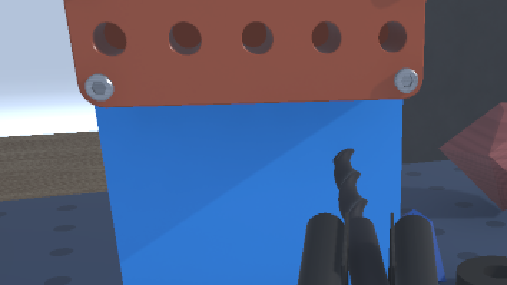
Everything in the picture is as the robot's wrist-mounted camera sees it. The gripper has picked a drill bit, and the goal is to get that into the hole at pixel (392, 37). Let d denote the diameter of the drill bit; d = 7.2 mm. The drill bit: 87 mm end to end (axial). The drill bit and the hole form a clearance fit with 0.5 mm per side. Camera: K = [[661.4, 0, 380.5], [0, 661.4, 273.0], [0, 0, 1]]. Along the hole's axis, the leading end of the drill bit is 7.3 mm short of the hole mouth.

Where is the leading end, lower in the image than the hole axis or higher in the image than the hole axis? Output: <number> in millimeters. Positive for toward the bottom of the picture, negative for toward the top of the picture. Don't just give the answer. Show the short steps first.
Leading end at (343, 156), hole at (392, 37)
Gap along the axis ≈ 7.3 mm
Pushed straight in, it lands at (339, 150)
Its miss has a component of 110.8 px toward the bottom of the picture
Scale that way ≈ 3.52 px/mm
Offset = 110.8 / 3.52 = 31.5 mm
Final answer: 31.5
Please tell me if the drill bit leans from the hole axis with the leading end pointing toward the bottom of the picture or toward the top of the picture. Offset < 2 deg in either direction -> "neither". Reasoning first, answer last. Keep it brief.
Leading end at (343, 156)
50 mm back along its center line: (359, 233)
If it were straight, that would be at (383, 209)
The difference has a component of 23.5 px toward the bottom of the picture
At about 4.26 px/mm, that's 23.5 / 4.26 = 5.5 mm
Its back end leans asin(5.5 / 50) = 6° that way, so its leading end points toward the top of the picture
Final answer: Up
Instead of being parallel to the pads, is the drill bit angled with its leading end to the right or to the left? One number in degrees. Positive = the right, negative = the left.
-6
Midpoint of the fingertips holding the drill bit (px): (368, 250)
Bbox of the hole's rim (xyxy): [378, 21, 406, 52]
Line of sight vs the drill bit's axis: 20 deg
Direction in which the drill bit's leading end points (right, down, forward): [-0.12, -0.50, 0.86]
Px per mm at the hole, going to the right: 3.4
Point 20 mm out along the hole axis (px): (411, 43)
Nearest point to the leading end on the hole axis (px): (399, 39)
